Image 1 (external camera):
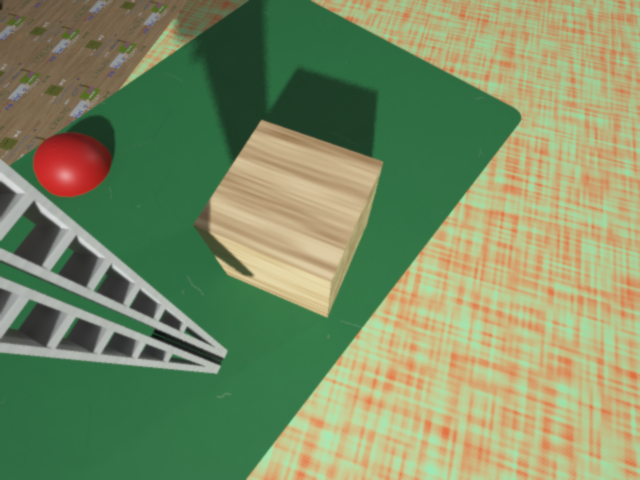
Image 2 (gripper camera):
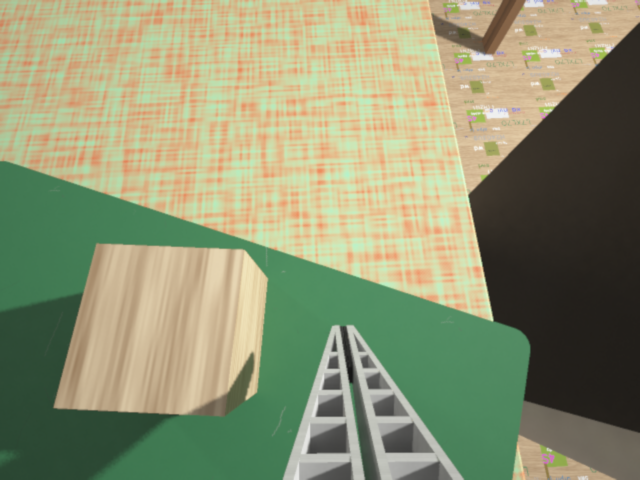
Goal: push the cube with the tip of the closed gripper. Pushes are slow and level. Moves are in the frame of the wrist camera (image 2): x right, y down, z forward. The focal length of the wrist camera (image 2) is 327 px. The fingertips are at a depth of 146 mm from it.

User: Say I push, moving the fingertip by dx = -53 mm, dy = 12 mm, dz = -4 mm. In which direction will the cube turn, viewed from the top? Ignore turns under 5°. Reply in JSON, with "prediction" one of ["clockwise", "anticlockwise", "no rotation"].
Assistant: {"prediction": "clockwise"}

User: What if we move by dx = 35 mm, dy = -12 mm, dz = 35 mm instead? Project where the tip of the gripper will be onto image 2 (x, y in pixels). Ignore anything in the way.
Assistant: (401, 292)
